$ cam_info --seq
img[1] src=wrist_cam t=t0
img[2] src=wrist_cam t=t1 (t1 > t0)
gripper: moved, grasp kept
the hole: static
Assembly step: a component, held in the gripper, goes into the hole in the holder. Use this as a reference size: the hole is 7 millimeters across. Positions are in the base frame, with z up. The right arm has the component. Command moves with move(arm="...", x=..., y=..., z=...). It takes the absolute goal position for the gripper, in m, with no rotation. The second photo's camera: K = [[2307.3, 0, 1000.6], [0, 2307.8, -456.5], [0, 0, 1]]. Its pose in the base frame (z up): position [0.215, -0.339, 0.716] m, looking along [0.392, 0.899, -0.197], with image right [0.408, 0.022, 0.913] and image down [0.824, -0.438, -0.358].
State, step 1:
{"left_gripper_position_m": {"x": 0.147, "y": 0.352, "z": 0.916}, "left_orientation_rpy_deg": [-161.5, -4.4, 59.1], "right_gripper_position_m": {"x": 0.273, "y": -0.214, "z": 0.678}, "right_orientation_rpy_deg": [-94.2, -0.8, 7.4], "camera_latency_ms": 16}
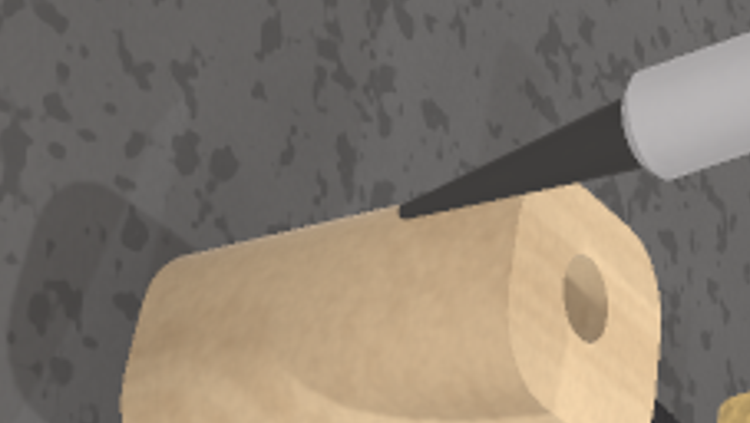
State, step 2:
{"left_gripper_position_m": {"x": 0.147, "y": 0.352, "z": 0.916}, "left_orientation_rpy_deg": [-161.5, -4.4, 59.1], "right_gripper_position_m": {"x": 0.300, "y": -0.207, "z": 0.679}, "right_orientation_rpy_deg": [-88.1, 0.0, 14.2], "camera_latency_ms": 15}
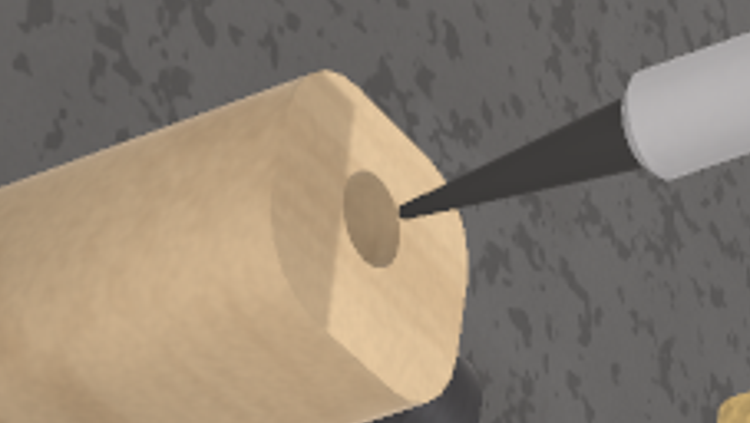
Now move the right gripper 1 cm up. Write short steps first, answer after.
Now at {"x": 0.300, "y": -0.207, "z": 0.679}
Move by {"x": 0.000, "y": 0.000, "z": 0.010}
x: 0.300 + 0.000 = 0.300
y: -0.207 + 0.000 = -0.207
z: 0.679 + 0.010 = 0.689
Final answer: move(arm="right", x=0.300, y=-0.207, z=0.689)
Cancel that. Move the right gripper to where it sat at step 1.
move(arm="right", x=0.273, y=-0.214, z=0.678)
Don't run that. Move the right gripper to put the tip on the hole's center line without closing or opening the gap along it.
move(arm="right", x=0.300, y=-0.207, z=0.679)
